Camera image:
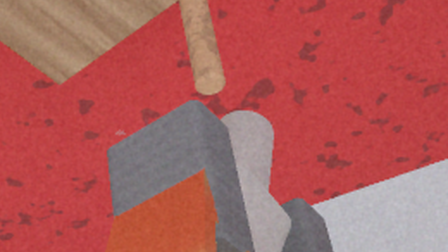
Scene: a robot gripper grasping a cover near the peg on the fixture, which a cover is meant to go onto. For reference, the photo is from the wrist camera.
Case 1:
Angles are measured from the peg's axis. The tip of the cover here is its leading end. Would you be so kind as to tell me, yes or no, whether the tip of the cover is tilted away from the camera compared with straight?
Yes
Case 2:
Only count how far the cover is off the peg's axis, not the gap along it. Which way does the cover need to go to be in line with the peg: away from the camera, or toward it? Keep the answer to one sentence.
It needs to go away from the camera.
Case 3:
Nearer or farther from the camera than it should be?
nearer
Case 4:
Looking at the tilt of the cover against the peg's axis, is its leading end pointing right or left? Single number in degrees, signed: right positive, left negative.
12
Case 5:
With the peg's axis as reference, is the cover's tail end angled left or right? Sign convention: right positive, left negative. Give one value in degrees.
-12
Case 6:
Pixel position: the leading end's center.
(244, 133)
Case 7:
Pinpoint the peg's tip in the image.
(210, 86)
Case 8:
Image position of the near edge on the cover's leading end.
(240, 109)
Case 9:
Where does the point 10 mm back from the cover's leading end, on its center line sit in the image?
(239, 169)
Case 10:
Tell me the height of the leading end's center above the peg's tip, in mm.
14.9
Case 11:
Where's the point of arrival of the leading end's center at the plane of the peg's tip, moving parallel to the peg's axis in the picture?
(230, 73)
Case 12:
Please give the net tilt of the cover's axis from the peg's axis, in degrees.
19
